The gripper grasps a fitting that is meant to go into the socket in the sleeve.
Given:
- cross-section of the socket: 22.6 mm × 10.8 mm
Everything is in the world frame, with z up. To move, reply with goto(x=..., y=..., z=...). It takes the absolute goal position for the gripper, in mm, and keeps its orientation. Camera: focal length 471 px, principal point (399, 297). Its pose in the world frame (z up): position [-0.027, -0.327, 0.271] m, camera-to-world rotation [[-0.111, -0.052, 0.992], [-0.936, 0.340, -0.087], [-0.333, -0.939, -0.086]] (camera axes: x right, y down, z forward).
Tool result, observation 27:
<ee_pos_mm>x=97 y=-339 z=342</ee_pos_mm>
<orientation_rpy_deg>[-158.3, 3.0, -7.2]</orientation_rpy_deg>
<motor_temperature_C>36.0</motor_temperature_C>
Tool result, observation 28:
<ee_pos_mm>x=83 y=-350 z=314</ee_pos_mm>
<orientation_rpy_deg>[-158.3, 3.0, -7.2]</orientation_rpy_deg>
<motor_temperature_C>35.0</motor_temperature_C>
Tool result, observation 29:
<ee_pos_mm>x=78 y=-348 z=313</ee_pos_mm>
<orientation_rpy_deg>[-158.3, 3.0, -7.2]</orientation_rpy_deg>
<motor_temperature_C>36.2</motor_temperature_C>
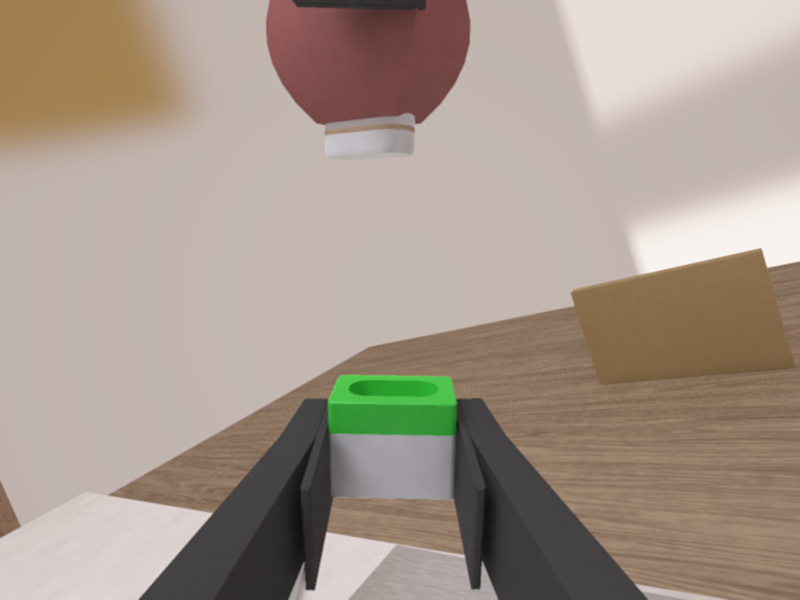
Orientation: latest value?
[-158.3, 3.0, -7.2]
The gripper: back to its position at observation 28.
goto(x=83, y=-350, z=314)
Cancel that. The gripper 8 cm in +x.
goto(x=158, y=-348, z=313)
